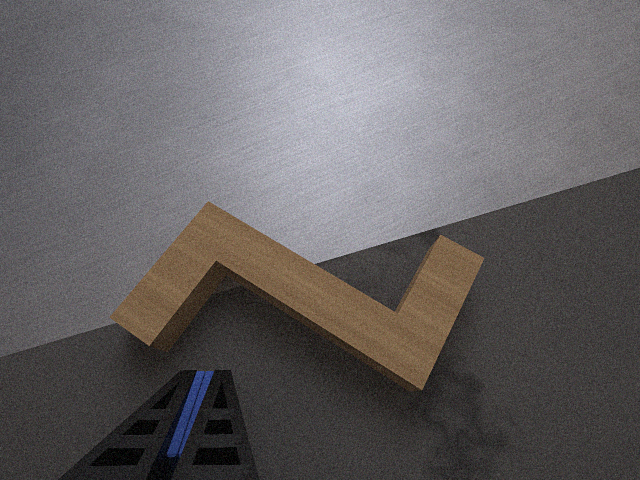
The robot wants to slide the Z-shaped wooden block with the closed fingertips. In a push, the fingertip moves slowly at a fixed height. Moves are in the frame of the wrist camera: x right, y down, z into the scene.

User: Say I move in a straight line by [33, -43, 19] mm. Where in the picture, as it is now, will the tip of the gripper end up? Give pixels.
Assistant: [317, 240]

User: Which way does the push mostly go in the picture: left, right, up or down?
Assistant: up

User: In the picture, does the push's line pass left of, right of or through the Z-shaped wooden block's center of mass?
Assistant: Left of it

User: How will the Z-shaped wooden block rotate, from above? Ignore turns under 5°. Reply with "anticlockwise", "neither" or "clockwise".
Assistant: clockwise

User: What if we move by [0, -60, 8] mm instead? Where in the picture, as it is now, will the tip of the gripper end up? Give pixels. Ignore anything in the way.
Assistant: [215, 185]

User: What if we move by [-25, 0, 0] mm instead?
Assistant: [125, 382]

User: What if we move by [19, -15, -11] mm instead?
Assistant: [267, 343]
